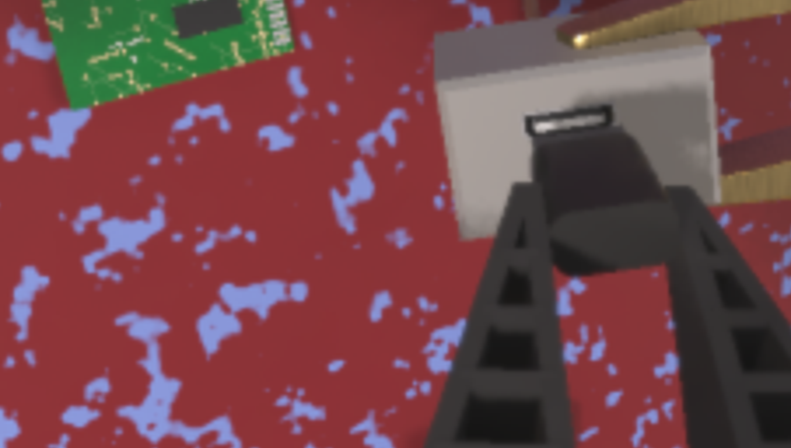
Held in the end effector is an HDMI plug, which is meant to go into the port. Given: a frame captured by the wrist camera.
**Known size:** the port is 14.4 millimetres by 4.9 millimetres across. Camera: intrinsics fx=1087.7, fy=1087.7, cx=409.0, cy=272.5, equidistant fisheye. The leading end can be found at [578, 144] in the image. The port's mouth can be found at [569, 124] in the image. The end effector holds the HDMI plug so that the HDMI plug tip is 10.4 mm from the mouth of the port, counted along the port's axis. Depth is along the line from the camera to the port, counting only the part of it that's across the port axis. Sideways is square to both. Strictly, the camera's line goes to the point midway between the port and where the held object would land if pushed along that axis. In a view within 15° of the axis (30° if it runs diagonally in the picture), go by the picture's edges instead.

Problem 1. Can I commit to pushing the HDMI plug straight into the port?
Yes. It's lined up and straight, so push it straight in.
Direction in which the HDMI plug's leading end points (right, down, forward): [0.01, -0.43, 0.90]
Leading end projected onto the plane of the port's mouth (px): [569, 123]
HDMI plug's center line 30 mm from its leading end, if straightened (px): [607, 221]
